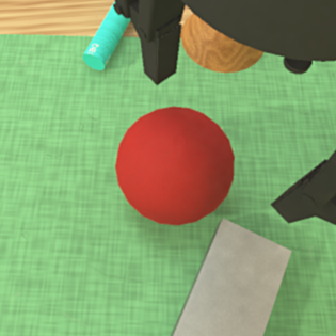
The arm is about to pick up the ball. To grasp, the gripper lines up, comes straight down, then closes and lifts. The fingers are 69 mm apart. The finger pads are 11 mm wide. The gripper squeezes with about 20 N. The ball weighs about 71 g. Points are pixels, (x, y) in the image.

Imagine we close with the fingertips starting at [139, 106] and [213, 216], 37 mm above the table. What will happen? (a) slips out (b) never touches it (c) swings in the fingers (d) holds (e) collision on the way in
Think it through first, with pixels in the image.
Way in: clear.
The fingers overlap it by 23 mm from their tips.
Width at the pads: 58 mm
Once gripped, the pads press on it about 10° from head-on.
Weight: about 71 g
Center of mass: [174, 165], 0 mm horizontally from the middle of where it's gripped
The pads can hold that.
Answer: d
